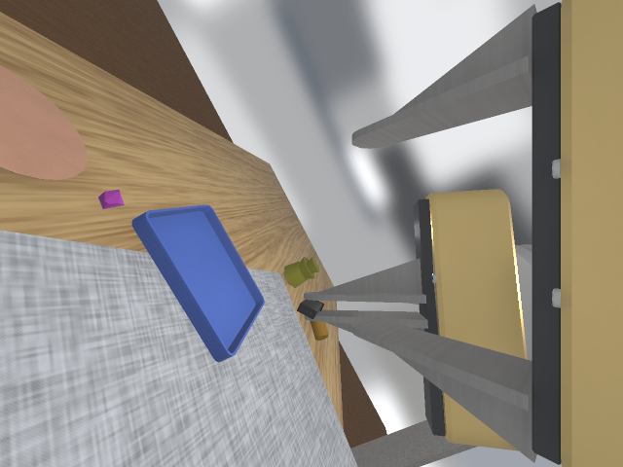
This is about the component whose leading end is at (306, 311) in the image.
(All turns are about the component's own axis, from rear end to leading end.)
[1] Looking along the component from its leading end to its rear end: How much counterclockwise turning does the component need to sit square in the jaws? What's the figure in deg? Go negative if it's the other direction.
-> +26

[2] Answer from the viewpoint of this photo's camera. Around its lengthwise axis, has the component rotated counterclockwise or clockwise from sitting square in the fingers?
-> Clockwise

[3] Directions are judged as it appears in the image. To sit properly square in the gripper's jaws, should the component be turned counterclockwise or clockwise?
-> Counterclockwise

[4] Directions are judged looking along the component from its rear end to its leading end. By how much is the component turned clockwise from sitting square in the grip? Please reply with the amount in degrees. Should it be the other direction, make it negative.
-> -26
